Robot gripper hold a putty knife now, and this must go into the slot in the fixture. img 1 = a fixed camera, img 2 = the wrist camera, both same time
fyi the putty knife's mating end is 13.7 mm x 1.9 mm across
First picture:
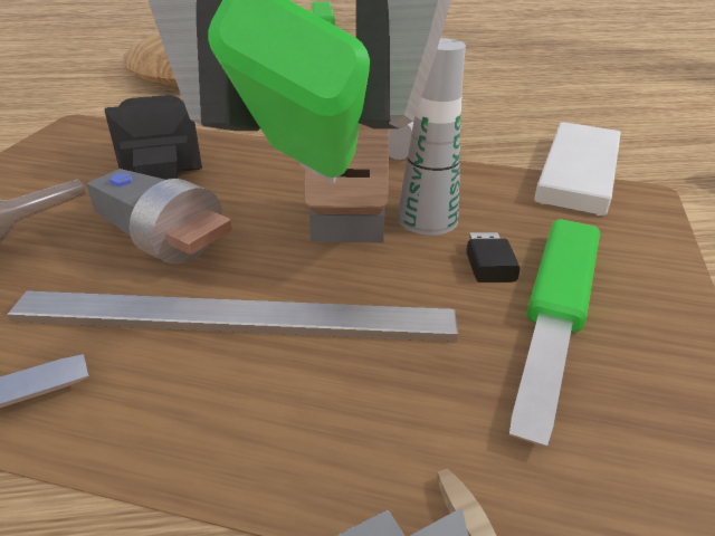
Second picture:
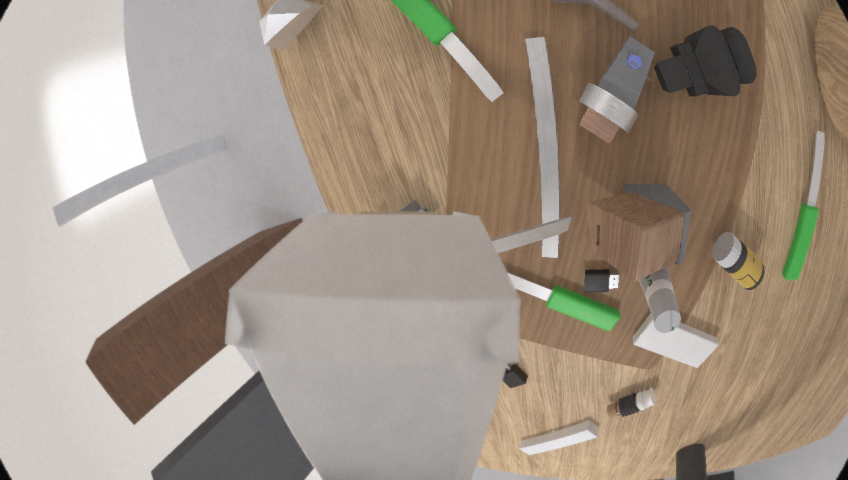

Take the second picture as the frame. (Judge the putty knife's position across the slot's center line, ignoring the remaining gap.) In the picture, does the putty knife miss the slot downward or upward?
It misses upward in the picture.
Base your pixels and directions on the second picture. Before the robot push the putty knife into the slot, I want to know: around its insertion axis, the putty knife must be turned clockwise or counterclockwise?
Counterclockwise
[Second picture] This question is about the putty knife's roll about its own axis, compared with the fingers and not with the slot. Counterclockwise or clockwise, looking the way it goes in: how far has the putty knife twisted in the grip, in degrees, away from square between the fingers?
clockwise, 26.8 degrees
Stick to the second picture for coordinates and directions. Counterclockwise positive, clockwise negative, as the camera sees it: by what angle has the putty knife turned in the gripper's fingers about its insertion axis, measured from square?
-26.8°
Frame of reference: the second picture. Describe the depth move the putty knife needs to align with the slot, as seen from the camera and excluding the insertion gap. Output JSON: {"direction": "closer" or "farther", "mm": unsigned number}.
{"direction": "farther", "mm": 2.2}
